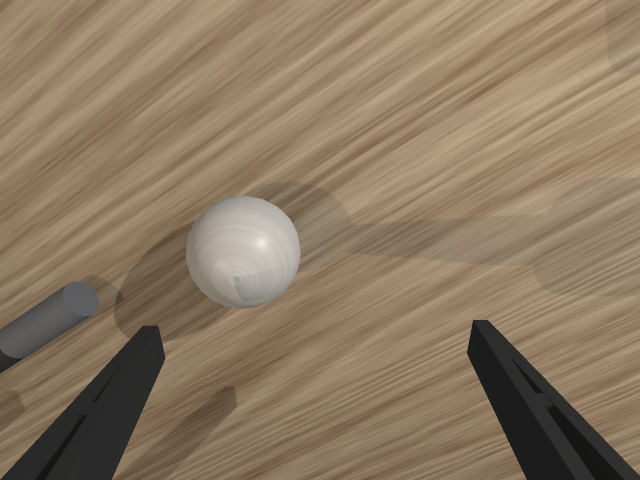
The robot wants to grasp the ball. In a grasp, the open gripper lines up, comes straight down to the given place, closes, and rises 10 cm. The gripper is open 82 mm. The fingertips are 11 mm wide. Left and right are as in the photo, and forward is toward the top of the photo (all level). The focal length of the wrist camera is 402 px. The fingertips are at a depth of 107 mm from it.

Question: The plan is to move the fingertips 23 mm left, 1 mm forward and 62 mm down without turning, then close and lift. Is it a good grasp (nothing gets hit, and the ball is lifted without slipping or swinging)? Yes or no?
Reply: Yes

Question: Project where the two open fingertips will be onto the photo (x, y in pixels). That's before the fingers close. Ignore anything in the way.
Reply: [157, 238] and [360, 236]

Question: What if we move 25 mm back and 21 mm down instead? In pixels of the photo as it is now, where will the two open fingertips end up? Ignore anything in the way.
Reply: [195, 359] and [436, 355]

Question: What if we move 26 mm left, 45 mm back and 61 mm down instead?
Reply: [167, 333] and [349, 330]

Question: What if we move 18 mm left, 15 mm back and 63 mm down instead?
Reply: [176, 274] and [370, 271]

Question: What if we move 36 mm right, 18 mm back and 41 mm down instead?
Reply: [302, 308] and [517, 304]
